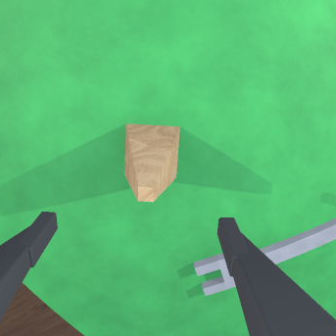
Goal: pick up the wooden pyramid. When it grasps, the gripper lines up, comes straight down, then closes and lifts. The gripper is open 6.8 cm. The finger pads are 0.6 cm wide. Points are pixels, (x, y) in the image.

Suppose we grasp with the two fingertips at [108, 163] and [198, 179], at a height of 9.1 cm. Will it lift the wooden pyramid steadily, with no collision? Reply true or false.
true
